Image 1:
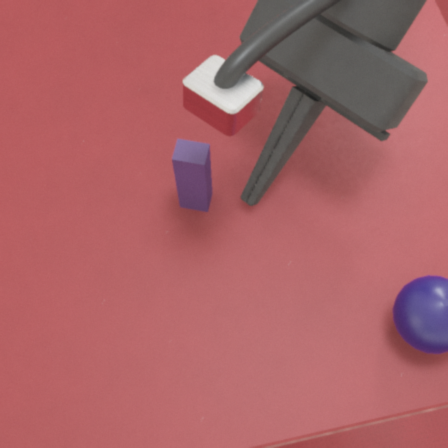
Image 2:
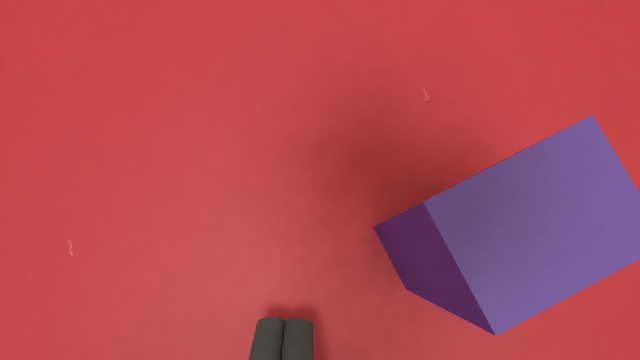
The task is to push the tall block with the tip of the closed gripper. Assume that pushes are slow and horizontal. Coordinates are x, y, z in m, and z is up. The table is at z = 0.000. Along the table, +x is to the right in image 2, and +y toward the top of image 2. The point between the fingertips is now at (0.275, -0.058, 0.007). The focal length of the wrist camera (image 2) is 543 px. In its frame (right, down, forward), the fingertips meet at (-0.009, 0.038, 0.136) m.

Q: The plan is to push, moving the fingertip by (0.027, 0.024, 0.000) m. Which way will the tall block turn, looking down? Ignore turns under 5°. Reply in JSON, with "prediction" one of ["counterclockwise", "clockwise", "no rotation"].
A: {"prediction": "clockwise"}

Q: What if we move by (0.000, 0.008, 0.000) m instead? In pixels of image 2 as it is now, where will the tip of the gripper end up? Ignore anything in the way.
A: (286, 298)

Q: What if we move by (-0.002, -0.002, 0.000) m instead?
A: (275, 339)
